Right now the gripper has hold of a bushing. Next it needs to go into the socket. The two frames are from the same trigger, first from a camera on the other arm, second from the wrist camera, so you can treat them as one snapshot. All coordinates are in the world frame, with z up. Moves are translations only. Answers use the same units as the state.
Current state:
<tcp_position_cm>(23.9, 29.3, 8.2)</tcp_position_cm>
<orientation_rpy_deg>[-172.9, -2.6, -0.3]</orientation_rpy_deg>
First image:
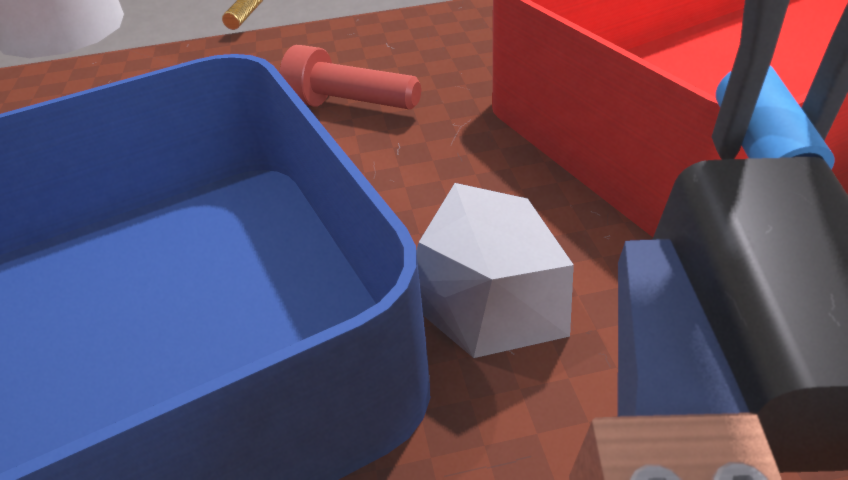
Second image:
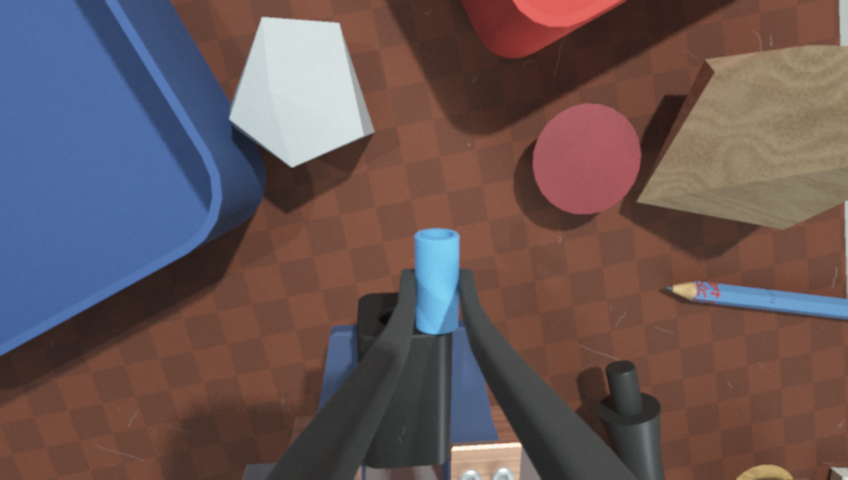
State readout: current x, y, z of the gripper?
(23.9, 29.3, 8.2)

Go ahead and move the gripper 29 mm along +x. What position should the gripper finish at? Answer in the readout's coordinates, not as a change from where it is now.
(26.8, 29.3, 8.2)
